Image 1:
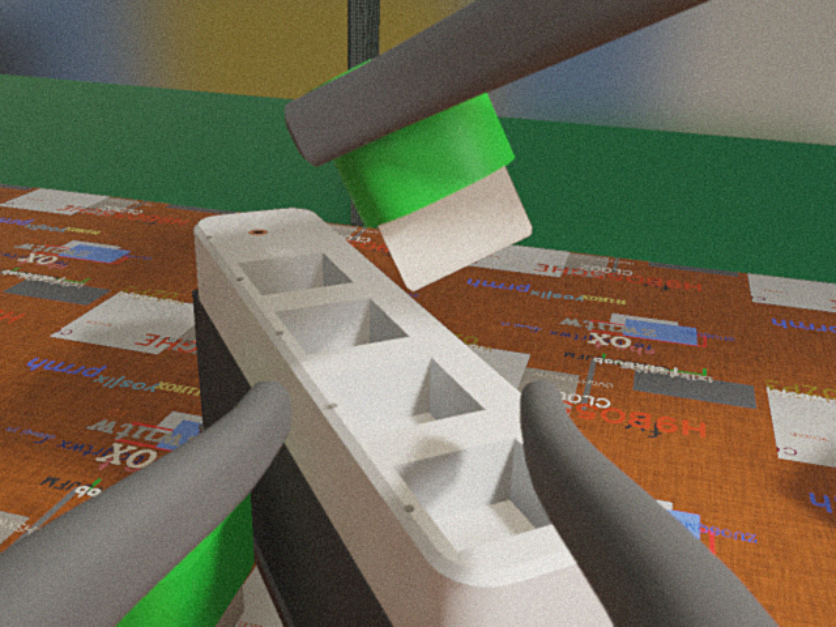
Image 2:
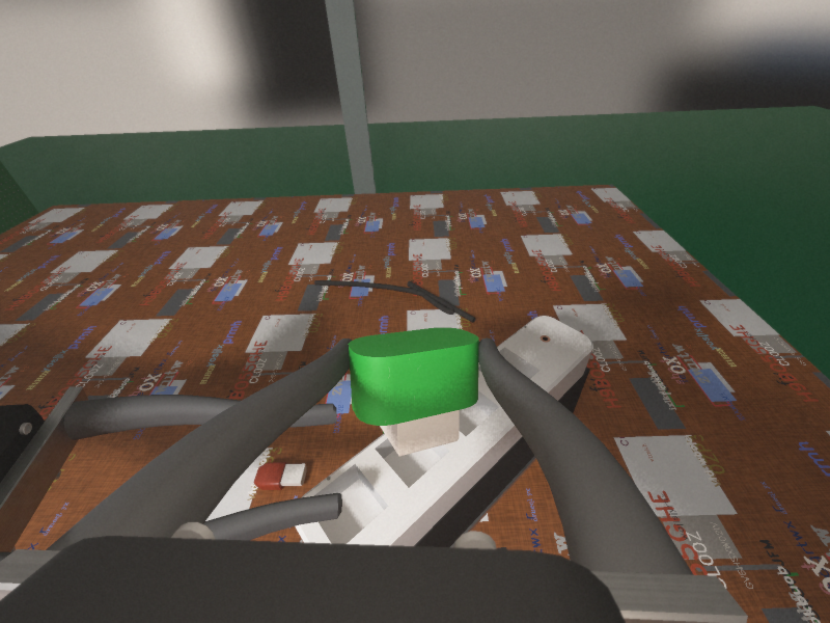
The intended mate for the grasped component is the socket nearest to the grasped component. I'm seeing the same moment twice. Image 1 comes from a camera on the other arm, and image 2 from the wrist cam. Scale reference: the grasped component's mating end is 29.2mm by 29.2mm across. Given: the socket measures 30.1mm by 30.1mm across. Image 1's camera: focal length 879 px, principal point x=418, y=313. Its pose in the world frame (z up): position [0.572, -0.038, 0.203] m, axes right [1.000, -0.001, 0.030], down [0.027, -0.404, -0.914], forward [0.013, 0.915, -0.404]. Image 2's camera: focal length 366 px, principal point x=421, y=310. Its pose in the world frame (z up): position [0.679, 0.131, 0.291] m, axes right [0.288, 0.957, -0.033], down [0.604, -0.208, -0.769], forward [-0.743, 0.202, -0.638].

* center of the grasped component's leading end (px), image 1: x=462, y=253
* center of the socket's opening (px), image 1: x=402, y=392
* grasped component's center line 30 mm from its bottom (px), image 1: x=407, y=132
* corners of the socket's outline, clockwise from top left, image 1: x=323, y=376, x=431, y=356, x=486, y=409, x=368, y=435
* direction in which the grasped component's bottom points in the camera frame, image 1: [0.42, 0.88, 0.23]
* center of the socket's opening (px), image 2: x=411, y=449
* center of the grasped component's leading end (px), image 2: x=416, y=433
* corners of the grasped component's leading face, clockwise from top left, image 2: x=380, y=426, x=431, y=415, x=456, y=441, x=399, y=456
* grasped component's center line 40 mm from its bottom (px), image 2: x=415, y=353
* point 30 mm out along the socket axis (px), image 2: x=409, y=419
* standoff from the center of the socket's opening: 36 mm
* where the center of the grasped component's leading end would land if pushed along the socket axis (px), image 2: x=419, y=470
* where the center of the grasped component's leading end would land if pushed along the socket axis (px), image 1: x=455, y=392

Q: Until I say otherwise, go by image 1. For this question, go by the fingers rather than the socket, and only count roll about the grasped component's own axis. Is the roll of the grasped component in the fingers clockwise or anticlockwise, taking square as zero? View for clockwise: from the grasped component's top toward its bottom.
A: anticlockwise

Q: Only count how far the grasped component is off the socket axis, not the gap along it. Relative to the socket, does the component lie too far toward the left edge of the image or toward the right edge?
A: It lies too far toward the right edge.

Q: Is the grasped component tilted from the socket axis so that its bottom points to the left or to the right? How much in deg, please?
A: right, 27°

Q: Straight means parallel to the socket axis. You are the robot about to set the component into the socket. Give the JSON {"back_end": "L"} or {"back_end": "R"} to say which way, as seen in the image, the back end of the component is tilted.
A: {"back_end": "L"}

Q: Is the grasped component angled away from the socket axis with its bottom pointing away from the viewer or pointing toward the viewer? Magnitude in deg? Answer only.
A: toward, 9°

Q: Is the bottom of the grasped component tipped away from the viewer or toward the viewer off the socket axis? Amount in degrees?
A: toward, 9°

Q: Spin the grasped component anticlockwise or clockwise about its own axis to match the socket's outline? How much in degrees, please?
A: anticlockwise, 18°
